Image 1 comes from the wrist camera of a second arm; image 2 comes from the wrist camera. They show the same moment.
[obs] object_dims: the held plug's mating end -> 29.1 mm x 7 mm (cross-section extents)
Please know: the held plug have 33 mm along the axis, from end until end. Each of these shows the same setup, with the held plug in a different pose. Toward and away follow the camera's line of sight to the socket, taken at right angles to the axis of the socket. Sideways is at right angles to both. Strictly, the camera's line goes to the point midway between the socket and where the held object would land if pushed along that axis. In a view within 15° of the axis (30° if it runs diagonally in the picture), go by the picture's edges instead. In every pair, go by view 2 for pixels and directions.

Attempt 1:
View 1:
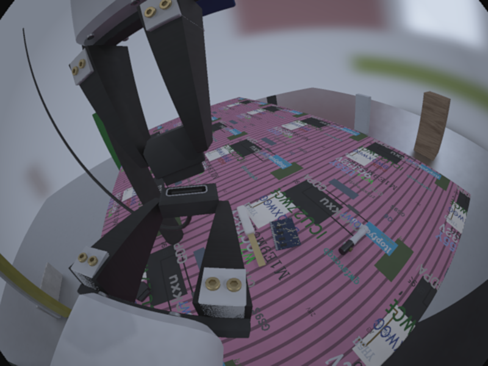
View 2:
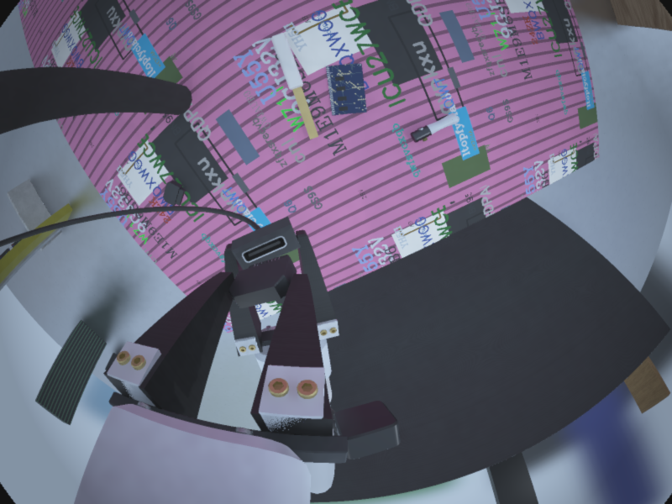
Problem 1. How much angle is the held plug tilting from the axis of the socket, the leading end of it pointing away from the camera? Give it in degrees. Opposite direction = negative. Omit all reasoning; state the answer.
4
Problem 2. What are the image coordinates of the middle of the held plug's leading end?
[269, 264]
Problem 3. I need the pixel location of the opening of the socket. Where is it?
[264, 249]

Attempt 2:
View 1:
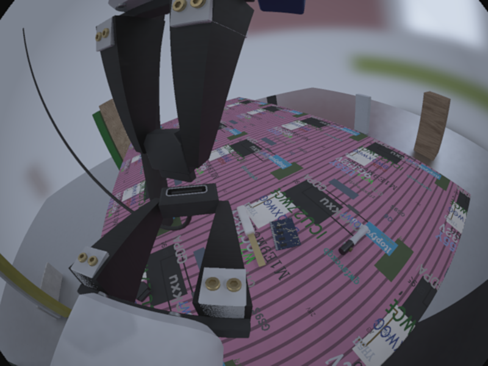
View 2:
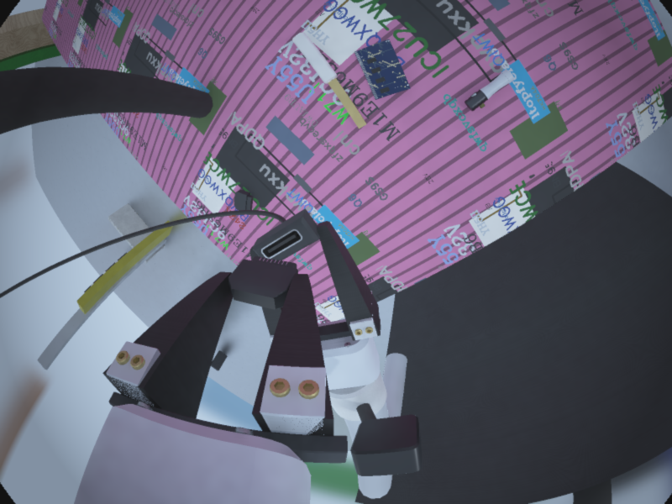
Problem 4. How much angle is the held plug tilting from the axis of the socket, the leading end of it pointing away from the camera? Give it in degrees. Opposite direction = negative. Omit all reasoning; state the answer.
-5
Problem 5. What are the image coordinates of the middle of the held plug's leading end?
[275, 263]
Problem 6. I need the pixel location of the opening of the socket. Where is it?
[281, 244]

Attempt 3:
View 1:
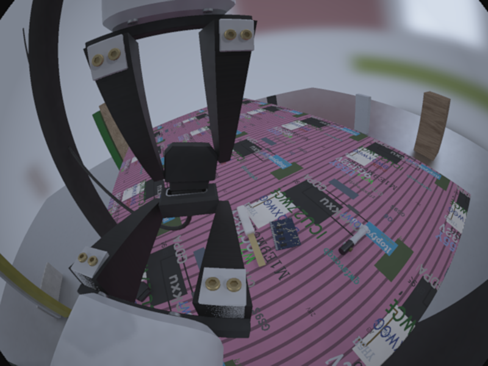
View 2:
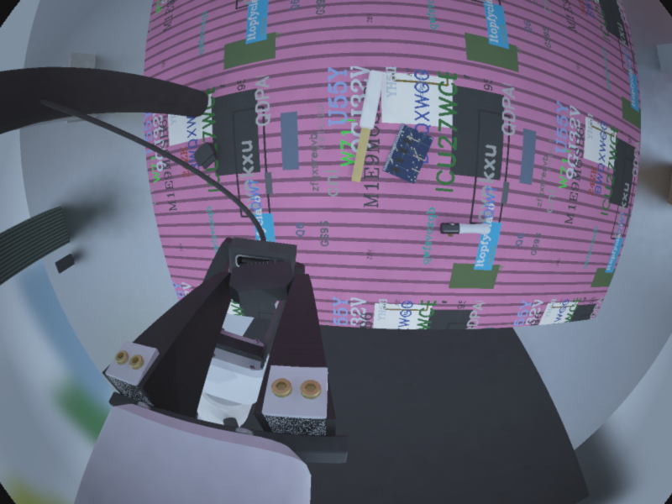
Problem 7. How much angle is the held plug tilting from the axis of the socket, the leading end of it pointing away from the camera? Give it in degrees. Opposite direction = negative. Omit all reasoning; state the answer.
8
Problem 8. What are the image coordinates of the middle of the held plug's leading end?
[262, 266]
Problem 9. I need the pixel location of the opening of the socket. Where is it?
[259, 263]

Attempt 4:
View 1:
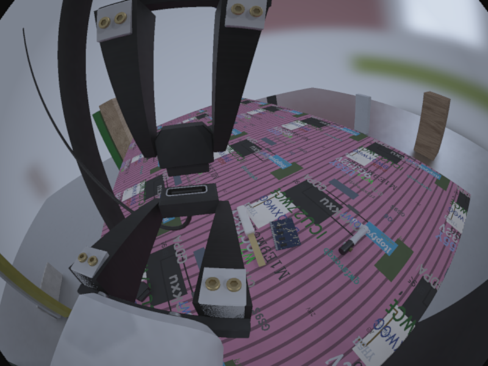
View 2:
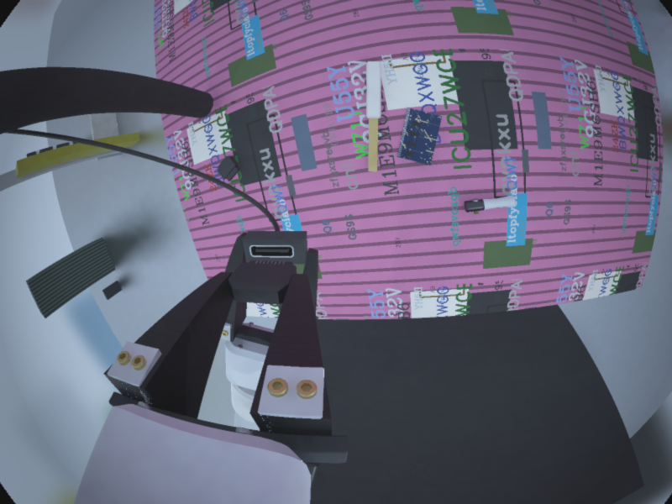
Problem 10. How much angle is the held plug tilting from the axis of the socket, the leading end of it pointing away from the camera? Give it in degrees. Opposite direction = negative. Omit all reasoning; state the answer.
1
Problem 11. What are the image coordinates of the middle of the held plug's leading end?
[271, 265]
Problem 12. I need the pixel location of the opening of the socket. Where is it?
[271, 251]
